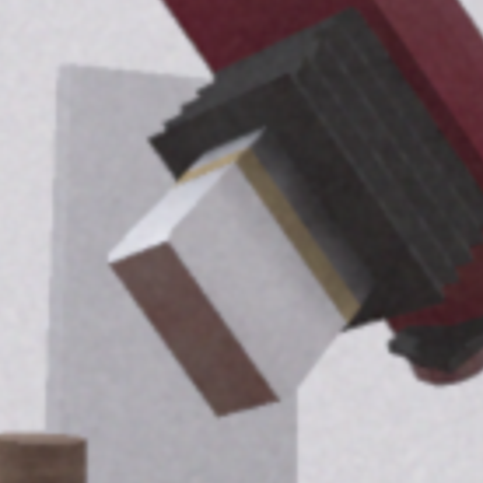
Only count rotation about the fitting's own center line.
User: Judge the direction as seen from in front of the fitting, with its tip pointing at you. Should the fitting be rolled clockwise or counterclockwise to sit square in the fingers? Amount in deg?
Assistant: Clockwise, 16°
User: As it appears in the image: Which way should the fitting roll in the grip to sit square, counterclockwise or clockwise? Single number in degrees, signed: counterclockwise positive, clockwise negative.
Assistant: -16
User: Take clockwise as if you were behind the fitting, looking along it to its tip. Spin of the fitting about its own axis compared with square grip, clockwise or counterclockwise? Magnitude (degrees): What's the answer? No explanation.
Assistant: Clockwise, 16°
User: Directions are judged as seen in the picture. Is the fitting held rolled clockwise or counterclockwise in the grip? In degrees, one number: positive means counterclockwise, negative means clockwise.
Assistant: 16
